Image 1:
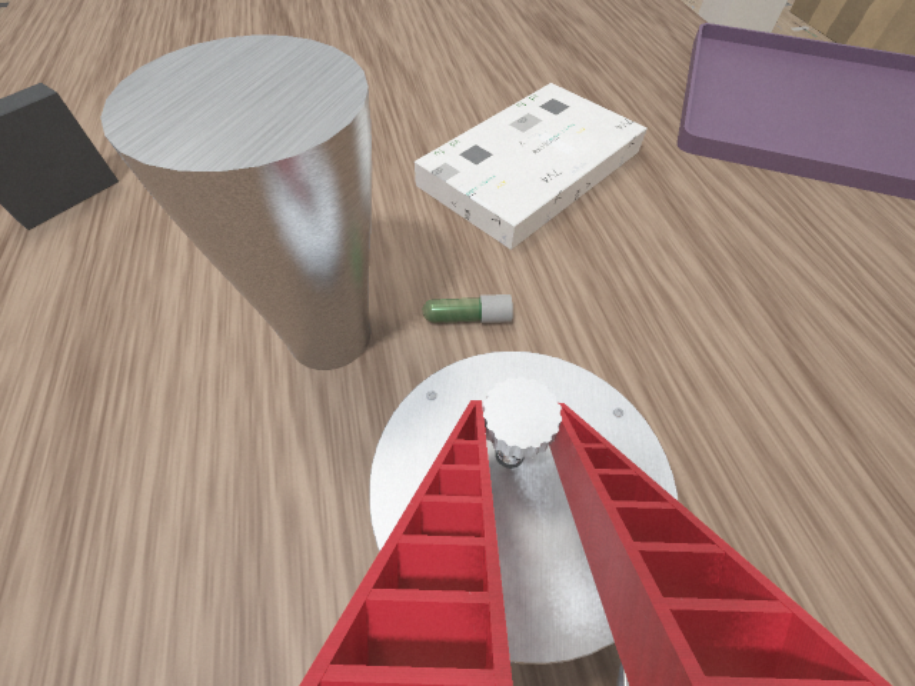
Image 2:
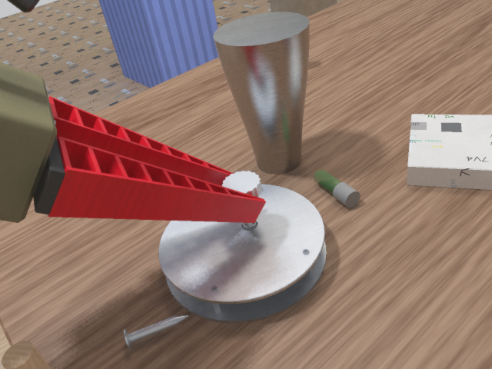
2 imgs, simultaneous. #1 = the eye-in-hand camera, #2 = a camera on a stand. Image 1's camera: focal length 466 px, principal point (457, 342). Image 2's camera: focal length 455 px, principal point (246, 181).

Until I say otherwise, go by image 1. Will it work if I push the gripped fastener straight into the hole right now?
Yes. It's lined up and straight, so slide it straight in.
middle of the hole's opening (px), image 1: (509, 453)
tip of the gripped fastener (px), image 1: (510, 451)
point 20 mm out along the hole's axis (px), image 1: (516, 432)
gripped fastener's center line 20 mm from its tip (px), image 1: (517, 429)
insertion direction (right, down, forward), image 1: [-0.01, 0.56, 0.83]
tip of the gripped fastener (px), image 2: (249, 222)
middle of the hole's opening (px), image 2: (249, 224)
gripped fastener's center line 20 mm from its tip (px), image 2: (244, 199)
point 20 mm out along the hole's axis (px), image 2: (245, 201)
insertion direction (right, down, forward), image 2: [0.16, 0.80, 0.58]
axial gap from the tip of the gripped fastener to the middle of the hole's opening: 2.1 mm
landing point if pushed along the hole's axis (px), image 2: (249, 224)
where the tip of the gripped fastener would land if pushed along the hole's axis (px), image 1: (509, 453)
